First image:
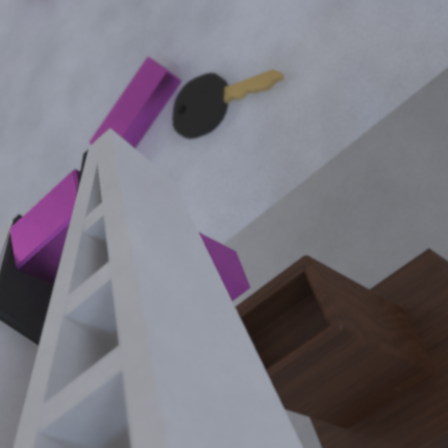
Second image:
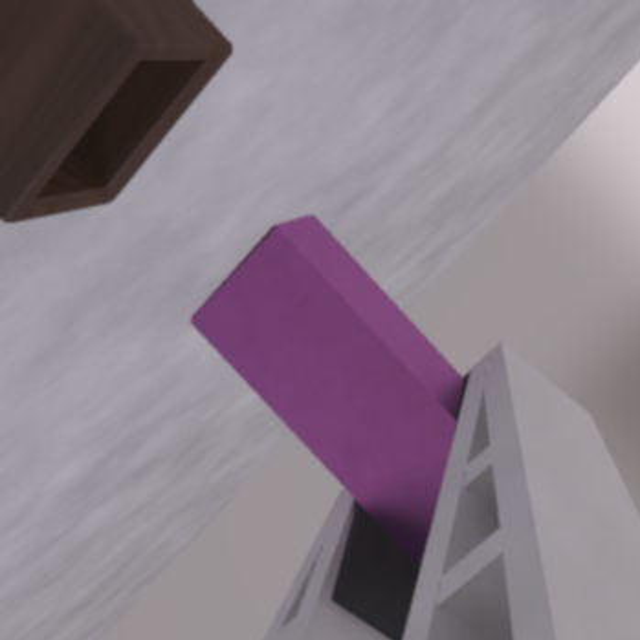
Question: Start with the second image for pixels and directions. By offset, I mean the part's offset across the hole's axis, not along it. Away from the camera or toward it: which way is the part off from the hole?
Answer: away
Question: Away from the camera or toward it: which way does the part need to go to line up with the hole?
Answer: toward
